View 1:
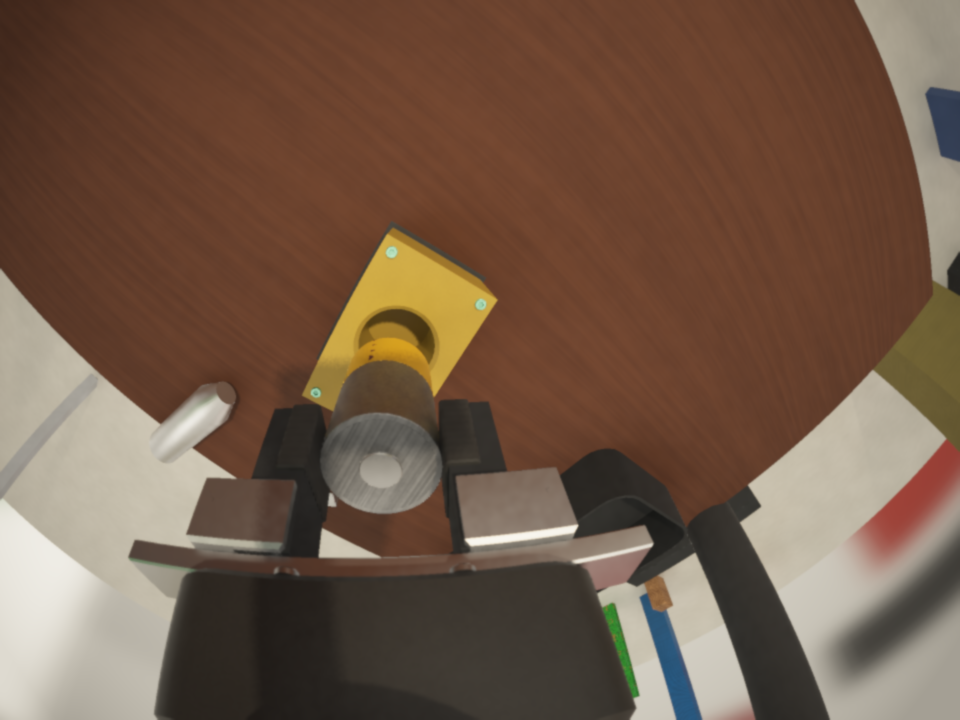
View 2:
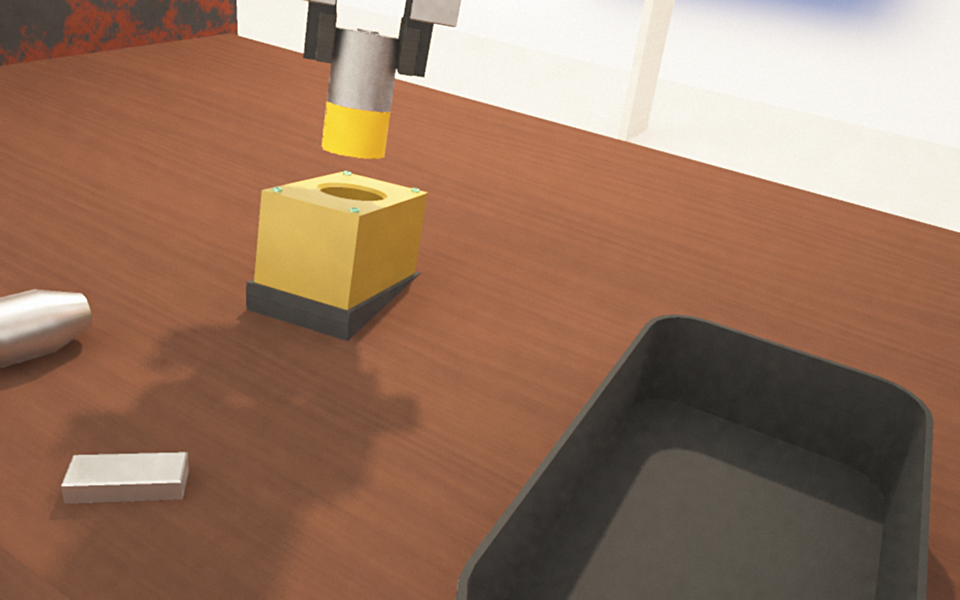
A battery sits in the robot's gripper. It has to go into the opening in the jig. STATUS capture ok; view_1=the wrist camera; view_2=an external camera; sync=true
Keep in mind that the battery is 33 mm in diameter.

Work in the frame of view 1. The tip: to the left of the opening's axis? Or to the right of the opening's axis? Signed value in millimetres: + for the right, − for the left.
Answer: -1.7
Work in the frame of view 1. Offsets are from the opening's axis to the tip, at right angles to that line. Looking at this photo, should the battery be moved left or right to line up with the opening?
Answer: It should be moved right.
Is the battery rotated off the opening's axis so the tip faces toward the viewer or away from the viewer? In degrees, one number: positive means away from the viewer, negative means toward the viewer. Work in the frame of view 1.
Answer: +1
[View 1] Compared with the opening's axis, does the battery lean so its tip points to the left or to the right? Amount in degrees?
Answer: 0 degrees
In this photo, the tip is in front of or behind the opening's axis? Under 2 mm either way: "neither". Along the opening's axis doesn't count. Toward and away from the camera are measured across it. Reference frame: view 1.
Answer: Behind
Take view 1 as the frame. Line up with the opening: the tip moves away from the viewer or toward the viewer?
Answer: Toward
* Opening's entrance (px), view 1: (396, 347)
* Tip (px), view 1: (389, 377)
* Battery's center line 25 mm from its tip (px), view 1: (386, 406)
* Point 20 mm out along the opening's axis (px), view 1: (394, 365)
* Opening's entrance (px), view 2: (352, 191)
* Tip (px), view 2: (353, 152)
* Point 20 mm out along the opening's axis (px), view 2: (356, 155)
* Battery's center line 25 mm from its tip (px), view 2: (359, 104)
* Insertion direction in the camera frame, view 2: [-0.17, 0.93, 0.32]
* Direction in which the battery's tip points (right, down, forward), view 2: [-0.17, 0.94, 0.31]
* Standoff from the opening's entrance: 22.0 mm
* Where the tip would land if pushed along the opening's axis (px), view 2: (348, 192)
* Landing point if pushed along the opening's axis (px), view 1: (391, 356)
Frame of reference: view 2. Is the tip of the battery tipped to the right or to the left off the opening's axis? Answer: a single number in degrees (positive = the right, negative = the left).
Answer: 0
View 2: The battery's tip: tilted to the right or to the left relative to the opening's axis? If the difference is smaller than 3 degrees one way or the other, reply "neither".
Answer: neither
